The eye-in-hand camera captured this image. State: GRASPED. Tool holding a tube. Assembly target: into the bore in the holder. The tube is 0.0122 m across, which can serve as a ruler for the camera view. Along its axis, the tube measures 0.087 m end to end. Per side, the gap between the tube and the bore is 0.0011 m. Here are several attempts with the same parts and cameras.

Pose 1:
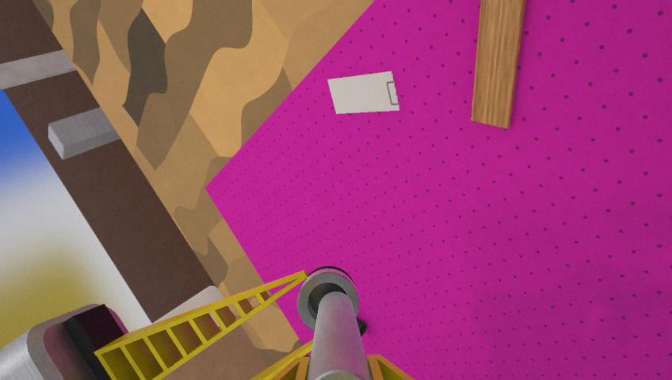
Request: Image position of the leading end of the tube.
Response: [335, 309]

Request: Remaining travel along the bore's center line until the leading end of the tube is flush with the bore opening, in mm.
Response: Can't tell exactly when looking along the axis: about 0 to 15 mm. A side view would settle it.

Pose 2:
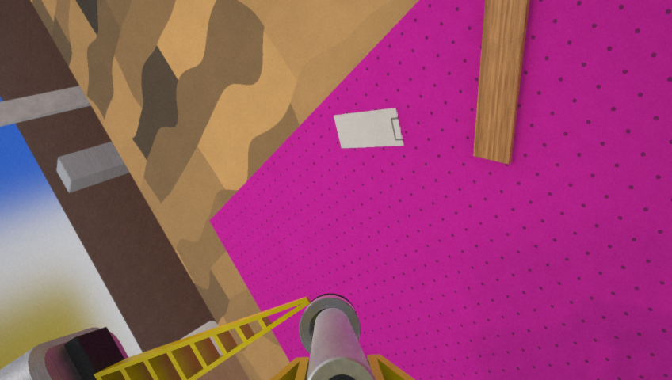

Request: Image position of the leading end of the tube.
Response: [332, 325]

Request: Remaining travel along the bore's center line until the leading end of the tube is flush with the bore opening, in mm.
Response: Can't tell exactly when looking along the axis: about 0 to 16 mm. A side view would settle it.

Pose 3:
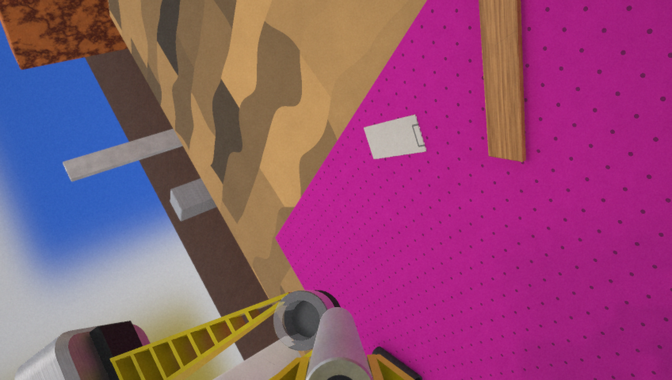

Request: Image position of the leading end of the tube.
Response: [337, 325]

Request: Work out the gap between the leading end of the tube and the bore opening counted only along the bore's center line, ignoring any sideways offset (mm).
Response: 7

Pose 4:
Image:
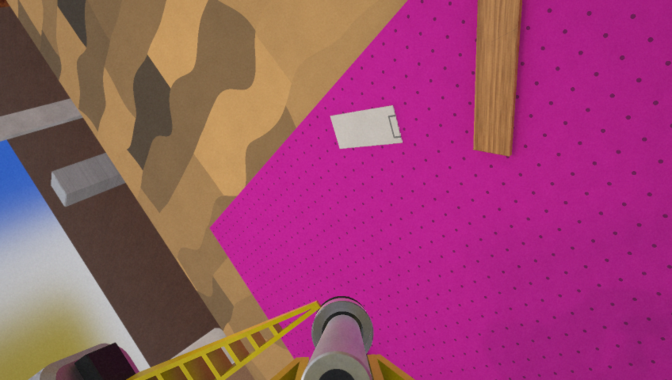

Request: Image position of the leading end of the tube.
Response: [342, 332]

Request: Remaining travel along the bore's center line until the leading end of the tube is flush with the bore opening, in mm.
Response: Can't tell exactly when looking along the axis: about 0 to 15 mm. A side view would settle it.

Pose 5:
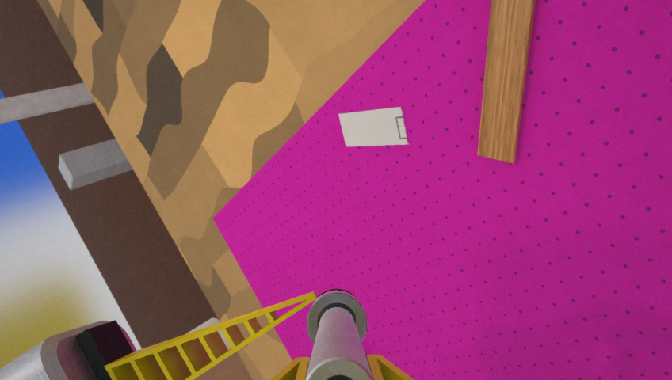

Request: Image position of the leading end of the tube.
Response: [337, 325]

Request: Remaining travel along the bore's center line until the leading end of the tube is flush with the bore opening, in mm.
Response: Can't tell exactly when looking along the axis: about 1 to 19 mm. A side view would settle it.

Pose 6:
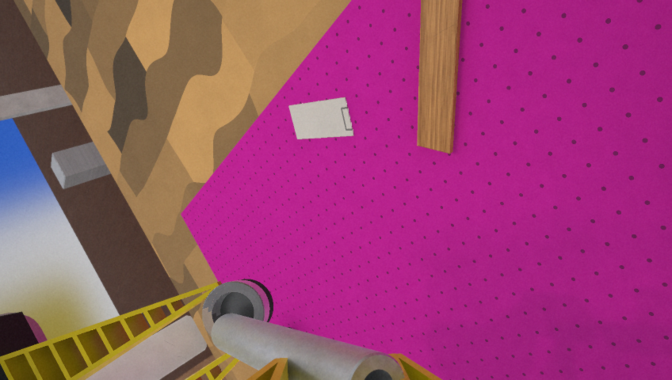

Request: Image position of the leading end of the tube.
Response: [229, 332]

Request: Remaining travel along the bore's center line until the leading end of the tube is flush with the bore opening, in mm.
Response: Can't tell exactly when looking along the axis: about 3 to 21 mm. A side view would settle it.

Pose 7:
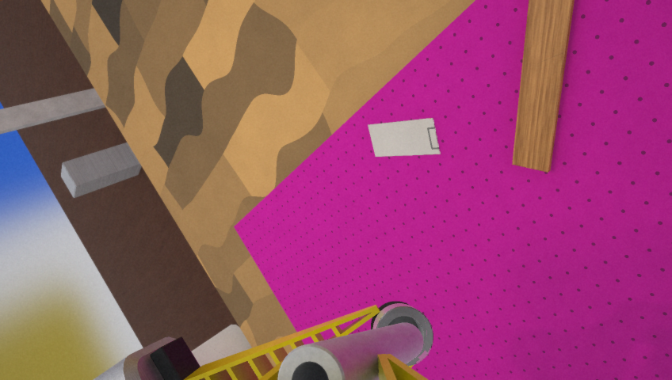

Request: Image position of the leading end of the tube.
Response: [405, 341]

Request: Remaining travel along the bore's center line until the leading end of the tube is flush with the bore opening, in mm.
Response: Can't tell exactly when looking along the axis: about 13 to 32 mm. A side view would settle it.

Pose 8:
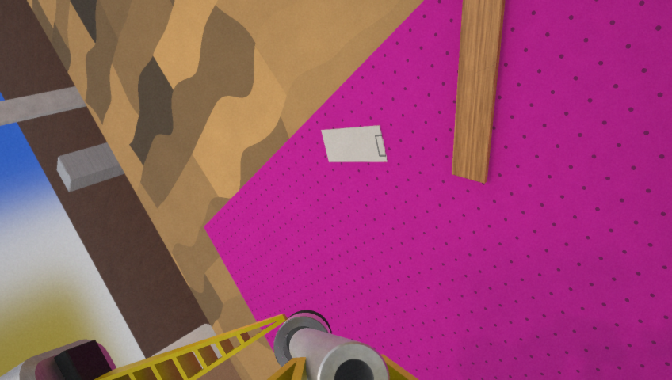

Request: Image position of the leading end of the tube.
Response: [307, 346]

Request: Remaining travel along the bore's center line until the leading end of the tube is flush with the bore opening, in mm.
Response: Can't tell exactly when looking along the axis: about 11 to 31 mm. A side view would settle it.
